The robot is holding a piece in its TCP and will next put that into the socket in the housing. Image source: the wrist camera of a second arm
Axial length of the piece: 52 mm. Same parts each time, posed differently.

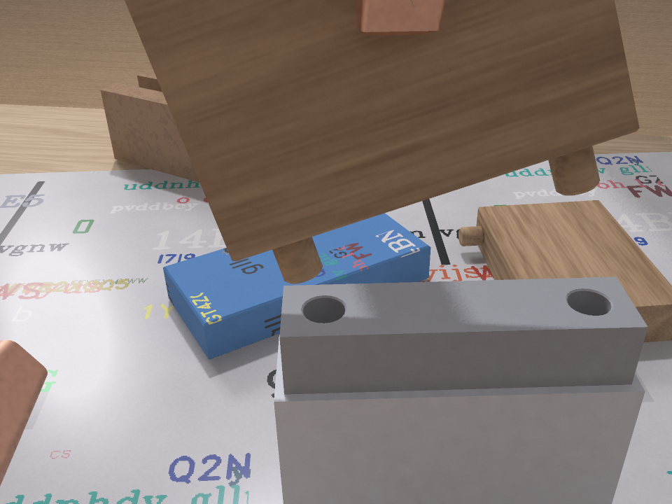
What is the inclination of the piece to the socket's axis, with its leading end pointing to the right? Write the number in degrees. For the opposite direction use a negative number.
20
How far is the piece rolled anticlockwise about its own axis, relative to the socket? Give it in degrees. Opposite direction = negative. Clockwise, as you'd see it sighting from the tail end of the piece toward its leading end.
1
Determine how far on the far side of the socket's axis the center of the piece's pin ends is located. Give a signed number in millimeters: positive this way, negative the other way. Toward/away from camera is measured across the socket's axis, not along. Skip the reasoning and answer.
-1
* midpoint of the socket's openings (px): [457, 305]
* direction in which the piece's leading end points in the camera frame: [0.32, 0.90, 0.31]

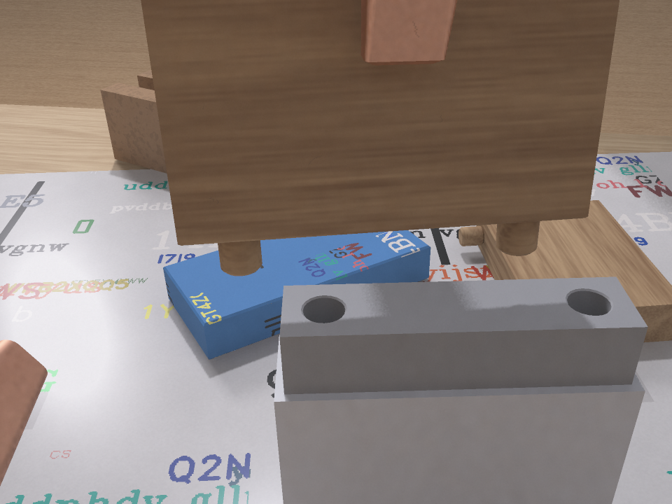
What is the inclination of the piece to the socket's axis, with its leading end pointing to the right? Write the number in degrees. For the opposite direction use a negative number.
1
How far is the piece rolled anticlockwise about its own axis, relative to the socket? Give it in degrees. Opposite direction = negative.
4
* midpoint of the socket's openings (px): [457, 305]
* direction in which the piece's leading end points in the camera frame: [0.03, 0.89, 0.46]

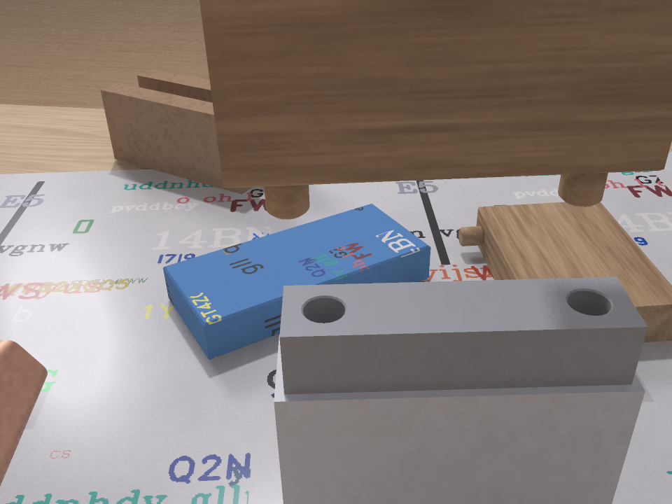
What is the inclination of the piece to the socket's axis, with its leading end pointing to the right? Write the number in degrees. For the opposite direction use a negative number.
0
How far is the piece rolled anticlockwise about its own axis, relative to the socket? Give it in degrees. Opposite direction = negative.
2
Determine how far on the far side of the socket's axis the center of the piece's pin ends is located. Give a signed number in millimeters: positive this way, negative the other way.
-1
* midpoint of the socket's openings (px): [457, 305]
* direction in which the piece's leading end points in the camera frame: [0.02, 0.82, 0.57]

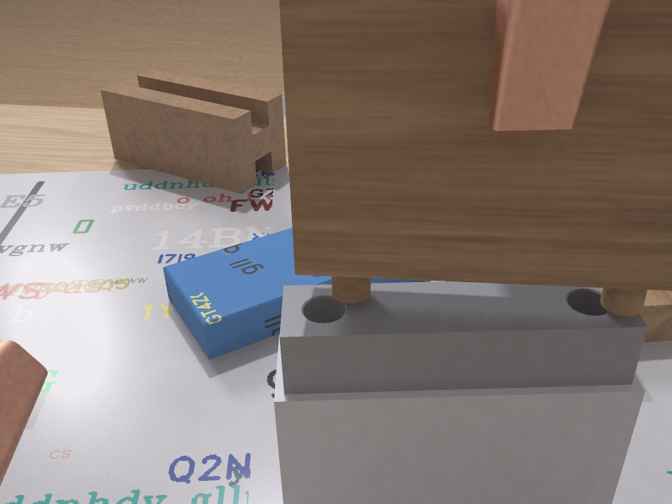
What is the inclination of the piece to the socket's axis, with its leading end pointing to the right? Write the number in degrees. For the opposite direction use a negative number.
0
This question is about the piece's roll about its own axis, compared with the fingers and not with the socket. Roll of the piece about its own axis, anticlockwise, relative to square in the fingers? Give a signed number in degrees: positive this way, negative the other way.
-7
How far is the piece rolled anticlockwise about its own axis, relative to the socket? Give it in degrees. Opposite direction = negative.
-7
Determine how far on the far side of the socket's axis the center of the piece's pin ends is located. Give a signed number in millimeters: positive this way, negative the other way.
1
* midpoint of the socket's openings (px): [457, 305]
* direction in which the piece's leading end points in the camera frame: [0.02, 0.86, 0.50]

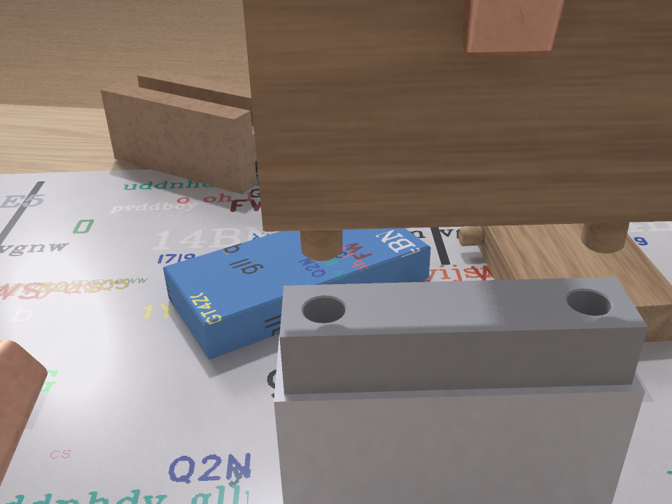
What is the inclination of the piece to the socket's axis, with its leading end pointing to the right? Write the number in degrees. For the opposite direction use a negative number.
0
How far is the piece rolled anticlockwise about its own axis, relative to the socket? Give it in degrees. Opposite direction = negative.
0
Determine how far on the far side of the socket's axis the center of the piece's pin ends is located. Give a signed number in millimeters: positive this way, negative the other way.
0
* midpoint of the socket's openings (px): [457, 305]
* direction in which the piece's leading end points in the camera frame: [0.02, 0.84, 0.54]

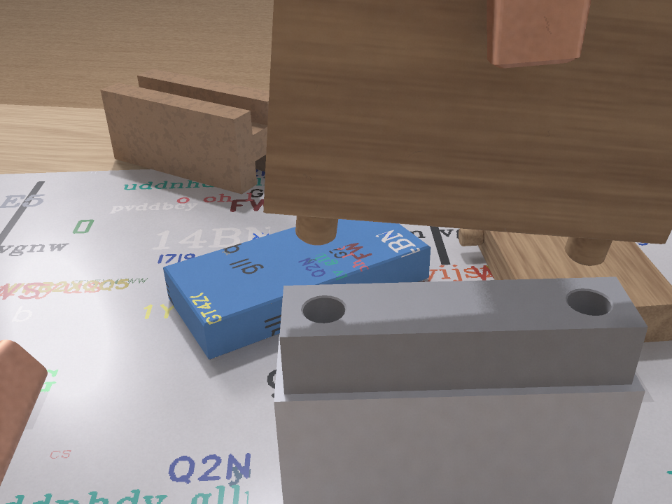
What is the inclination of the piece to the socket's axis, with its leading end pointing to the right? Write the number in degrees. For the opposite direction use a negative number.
-8
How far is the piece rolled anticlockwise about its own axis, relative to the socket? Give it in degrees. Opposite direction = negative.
0
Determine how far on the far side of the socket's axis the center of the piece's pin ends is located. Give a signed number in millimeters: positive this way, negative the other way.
3
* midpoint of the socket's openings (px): [457, 305]
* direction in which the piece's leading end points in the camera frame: [-0.11, 0.80, 0.59]

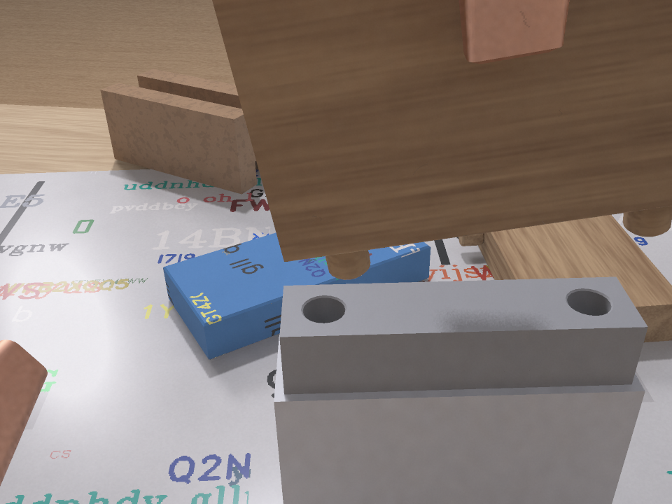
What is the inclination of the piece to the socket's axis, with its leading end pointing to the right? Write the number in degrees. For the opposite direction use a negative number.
7
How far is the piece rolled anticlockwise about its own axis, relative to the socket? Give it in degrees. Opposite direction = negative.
-1
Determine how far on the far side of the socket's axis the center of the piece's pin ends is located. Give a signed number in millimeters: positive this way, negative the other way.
-4
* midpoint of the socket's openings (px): [457, 305]
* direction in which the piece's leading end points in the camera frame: [0.17, 0.79, 0.59]

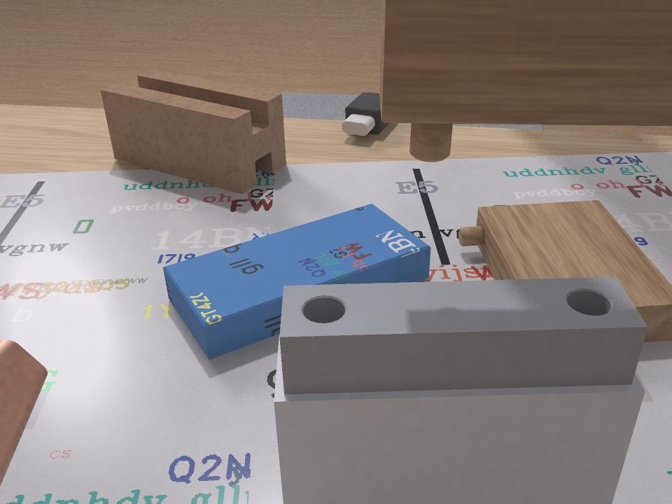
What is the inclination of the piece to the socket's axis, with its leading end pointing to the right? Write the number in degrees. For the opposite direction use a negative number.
0
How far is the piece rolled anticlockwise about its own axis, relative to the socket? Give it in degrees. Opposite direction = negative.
-3
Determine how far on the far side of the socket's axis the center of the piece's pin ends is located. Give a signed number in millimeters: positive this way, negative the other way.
14
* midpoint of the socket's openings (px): [457, 305]
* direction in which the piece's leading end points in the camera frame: [0.00, 0.87, 0.50]
